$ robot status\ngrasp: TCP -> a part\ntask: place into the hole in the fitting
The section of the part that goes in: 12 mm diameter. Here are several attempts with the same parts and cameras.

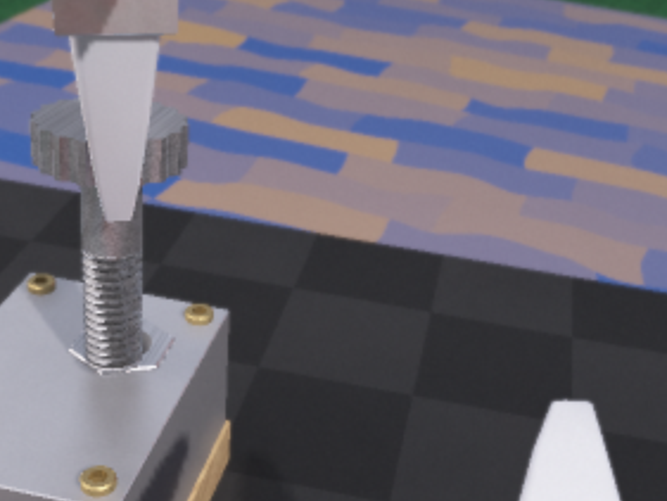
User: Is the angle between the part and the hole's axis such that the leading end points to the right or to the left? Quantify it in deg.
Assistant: left, 1 degree

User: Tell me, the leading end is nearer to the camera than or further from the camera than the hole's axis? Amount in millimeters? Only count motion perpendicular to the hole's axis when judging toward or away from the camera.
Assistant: nearer, 7.9 mm
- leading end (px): x=113, y=359
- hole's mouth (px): x=122, y=342

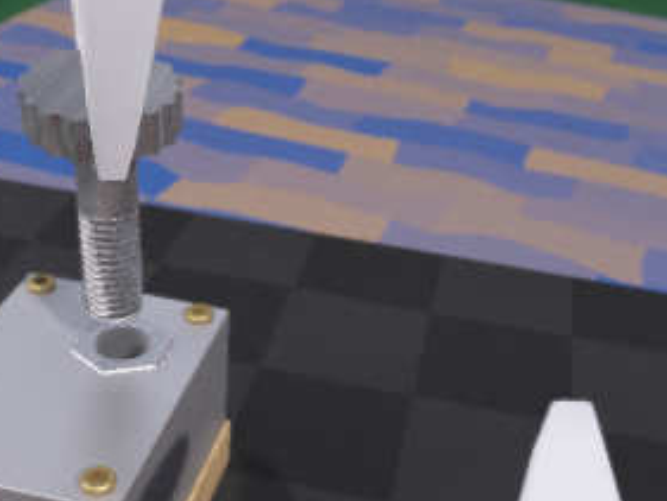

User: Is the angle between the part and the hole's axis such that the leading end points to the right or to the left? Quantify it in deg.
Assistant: right, 1 degree

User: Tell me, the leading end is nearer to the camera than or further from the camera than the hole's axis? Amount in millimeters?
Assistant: nearer, 0.3 mm
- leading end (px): x=114, y=306
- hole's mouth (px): x=122, y=342

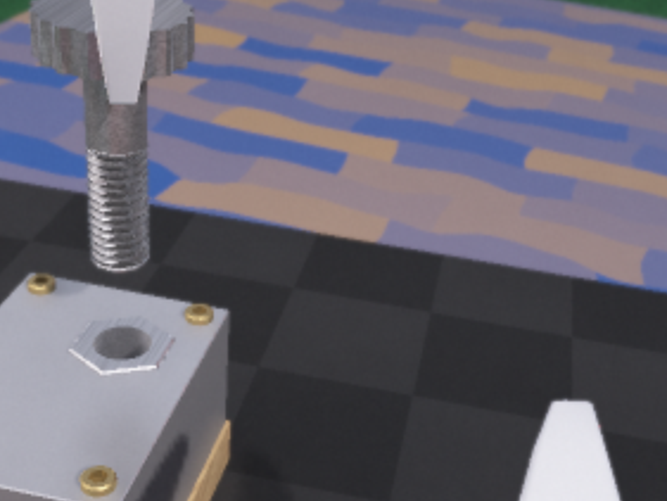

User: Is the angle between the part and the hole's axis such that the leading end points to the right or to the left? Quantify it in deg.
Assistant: 0 degrees

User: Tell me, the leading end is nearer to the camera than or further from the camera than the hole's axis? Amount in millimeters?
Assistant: 0.0 mm
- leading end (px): x=120, y=258
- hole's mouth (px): x=122, y=342

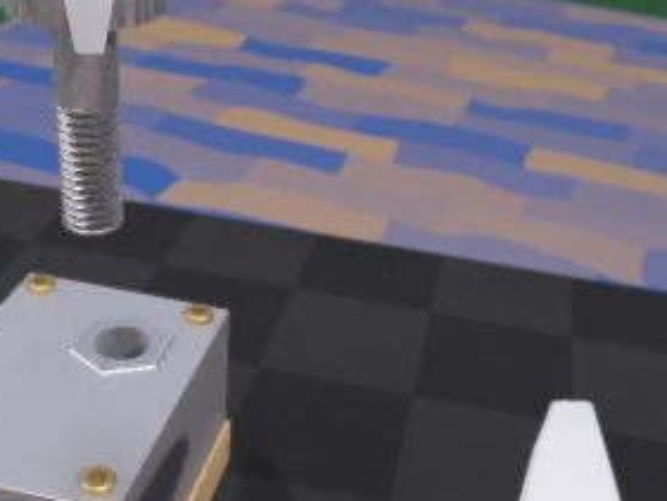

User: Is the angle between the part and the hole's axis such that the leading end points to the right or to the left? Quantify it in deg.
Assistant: 0 degrees

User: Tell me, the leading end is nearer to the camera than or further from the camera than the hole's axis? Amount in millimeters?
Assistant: nearer, 0.1 mm
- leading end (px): x=92, y=221
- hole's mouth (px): x=122, y=342

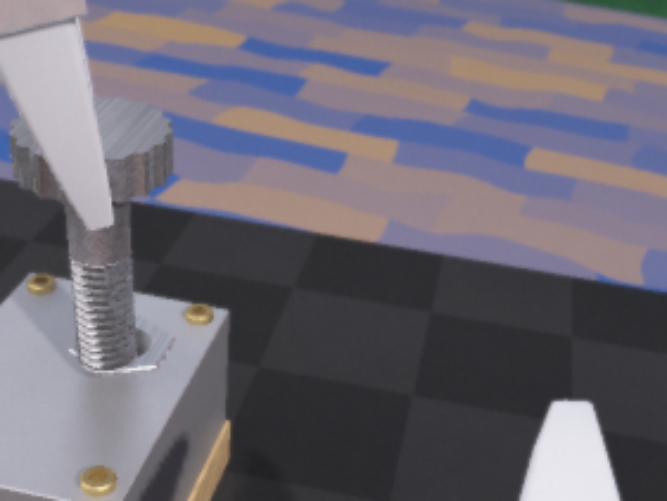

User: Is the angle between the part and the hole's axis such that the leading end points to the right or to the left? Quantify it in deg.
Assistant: right, 1 degree

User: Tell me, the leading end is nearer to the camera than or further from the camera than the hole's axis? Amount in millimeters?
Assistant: nearer, 8.5 mm
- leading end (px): x=107, y=358
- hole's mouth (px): x=122, y=342

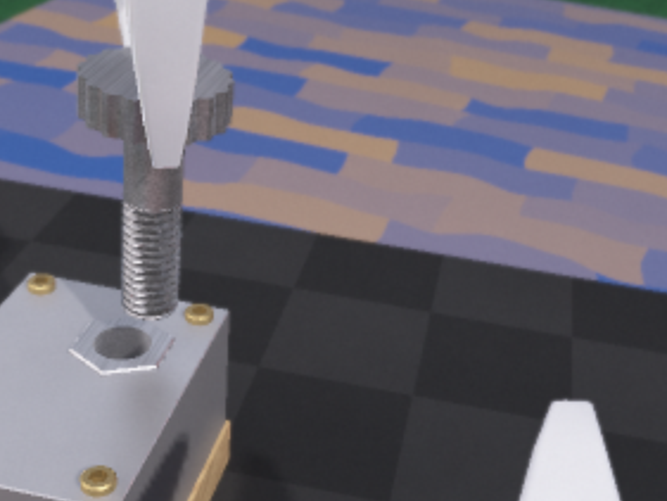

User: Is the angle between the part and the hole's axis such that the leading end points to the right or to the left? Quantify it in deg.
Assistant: left, 2 degrees
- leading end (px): x=149, y=306
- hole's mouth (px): x=122, y=342

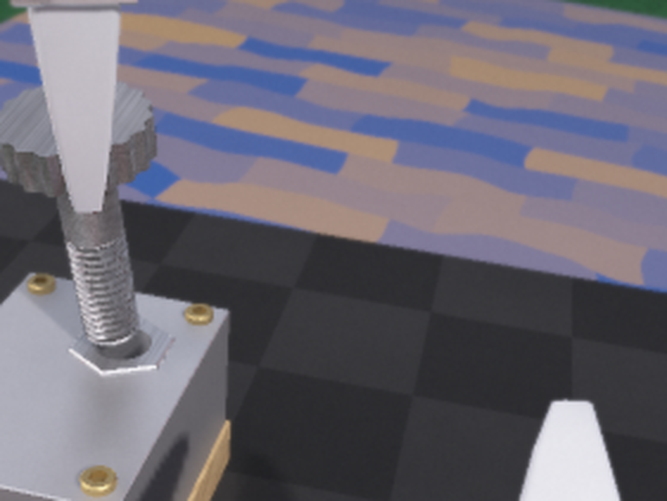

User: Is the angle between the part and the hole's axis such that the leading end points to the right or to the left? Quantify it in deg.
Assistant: right, 6 degrees

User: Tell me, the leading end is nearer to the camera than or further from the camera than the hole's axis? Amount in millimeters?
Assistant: further, 0.7 mm
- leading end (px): x=112, y=328
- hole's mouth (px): x=122, y=342
